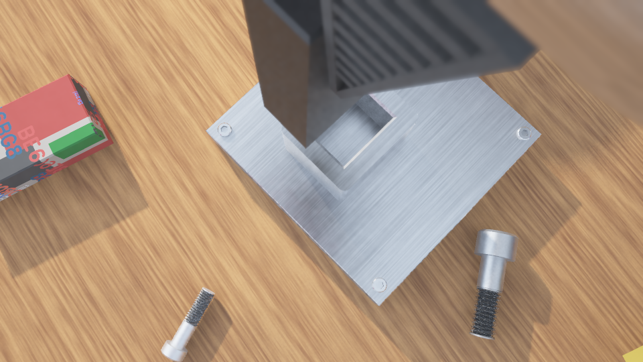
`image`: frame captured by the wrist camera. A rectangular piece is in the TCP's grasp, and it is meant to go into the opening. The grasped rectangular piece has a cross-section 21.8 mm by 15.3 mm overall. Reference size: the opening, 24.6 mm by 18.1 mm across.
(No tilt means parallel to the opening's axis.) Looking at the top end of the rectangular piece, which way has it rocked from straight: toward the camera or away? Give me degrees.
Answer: Away from the camera, 2°

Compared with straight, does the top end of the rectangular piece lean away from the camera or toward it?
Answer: away

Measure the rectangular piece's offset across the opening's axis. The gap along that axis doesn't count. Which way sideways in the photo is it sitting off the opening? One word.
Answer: left

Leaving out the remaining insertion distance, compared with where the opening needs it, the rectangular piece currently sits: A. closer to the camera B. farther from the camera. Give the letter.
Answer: A
